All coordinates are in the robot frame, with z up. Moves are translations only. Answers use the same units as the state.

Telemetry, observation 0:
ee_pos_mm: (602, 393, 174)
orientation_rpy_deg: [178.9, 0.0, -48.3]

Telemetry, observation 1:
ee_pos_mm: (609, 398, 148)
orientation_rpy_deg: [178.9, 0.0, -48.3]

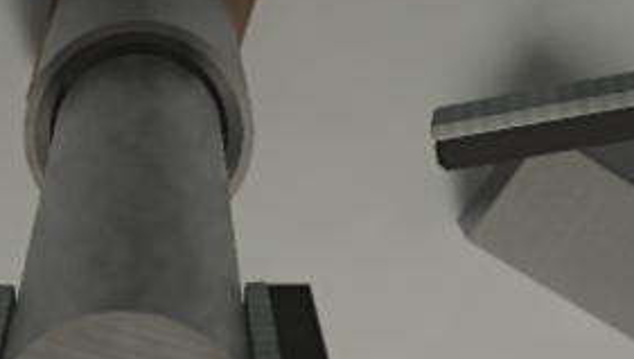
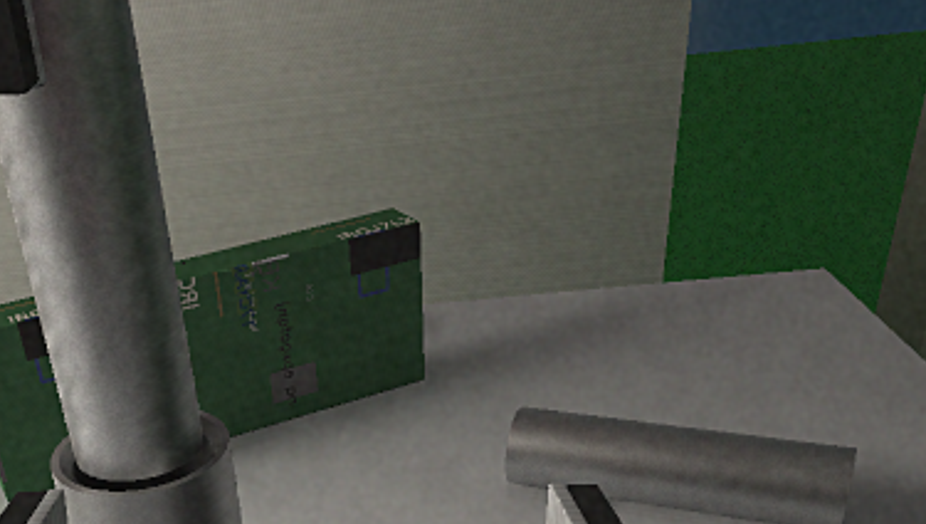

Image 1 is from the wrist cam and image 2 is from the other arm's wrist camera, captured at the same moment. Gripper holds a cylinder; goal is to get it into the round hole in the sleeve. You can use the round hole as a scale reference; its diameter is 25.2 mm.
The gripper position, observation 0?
(602, 393, 174)
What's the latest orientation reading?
[178.9, 0.0, -48.3]
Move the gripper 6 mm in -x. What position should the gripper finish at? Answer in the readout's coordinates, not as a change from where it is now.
(603, 398, 148)
